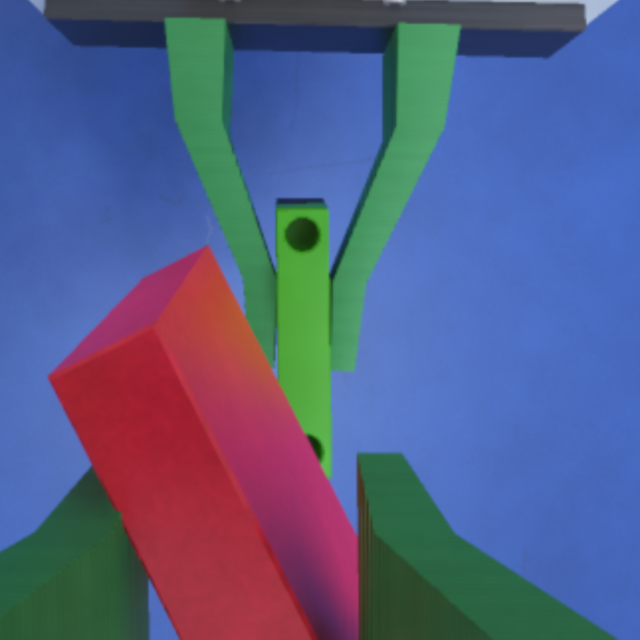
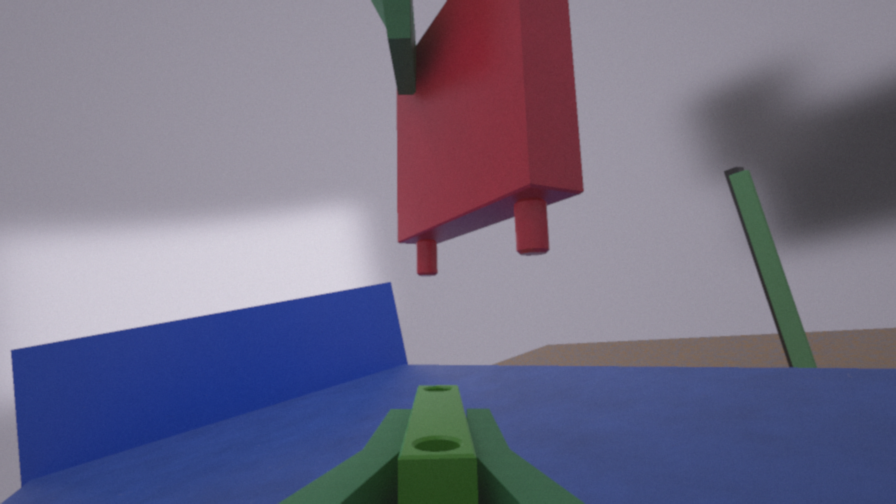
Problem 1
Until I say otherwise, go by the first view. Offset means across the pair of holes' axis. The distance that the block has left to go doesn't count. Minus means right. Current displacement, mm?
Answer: 7.1 mm
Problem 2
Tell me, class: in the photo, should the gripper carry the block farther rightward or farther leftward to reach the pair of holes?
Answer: It should carry it farther rightward.
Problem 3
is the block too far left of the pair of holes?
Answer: yes
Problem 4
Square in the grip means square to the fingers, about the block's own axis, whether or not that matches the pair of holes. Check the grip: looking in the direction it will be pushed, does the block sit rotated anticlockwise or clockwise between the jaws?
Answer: It sits rotated anticlockwise between the jaws.
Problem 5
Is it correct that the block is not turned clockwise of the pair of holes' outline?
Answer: Yes
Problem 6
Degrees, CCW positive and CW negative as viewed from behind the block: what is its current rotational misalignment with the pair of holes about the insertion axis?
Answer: 26°
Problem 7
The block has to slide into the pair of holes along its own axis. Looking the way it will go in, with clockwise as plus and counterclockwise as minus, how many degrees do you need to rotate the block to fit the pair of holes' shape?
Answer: +26°
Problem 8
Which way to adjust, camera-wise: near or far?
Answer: Near.
